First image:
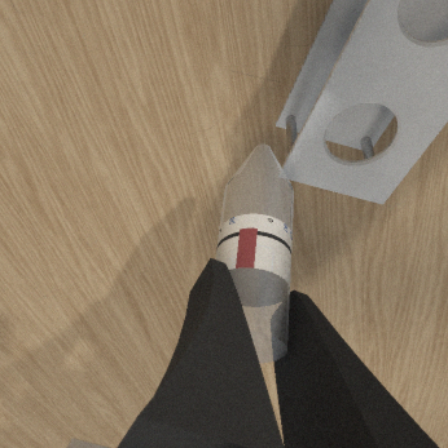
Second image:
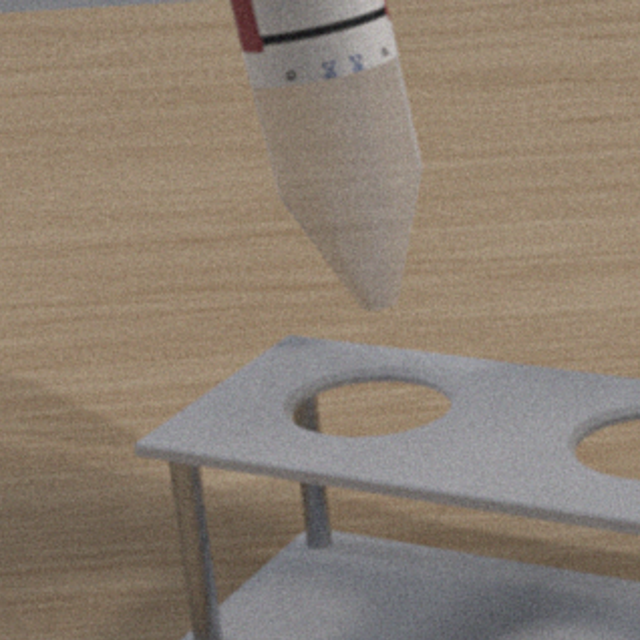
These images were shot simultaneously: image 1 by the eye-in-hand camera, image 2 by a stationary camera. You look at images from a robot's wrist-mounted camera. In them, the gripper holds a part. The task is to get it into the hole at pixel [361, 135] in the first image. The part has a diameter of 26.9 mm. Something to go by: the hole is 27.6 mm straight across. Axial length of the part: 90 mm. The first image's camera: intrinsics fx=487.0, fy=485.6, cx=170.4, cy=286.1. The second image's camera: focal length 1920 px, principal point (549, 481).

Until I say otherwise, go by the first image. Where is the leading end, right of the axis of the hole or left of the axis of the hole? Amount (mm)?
39.0 mm left

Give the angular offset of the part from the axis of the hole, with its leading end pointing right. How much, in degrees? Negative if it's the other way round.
6

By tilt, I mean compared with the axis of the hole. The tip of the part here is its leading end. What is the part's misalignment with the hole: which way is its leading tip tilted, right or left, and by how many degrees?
Right, 6 degrees

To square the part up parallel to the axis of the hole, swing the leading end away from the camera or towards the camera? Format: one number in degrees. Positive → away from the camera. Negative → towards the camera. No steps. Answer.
8

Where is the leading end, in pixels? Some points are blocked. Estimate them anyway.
(262, 150)

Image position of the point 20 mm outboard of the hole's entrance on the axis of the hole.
(368, 166)

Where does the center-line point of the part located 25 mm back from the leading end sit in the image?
(258, 195)

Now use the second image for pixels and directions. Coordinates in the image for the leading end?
(380, 305)

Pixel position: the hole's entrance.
(370, 400)

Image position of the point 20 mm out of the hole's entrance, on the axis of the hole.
(361, 290)

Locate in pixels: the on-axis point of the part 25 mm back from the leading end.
(349, 176)

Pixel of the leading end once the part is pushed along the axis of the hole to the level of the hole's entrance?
(381, 318)

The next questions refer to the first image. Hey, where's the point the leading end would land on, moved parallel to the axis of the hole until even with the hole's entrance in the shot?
(262, 146)
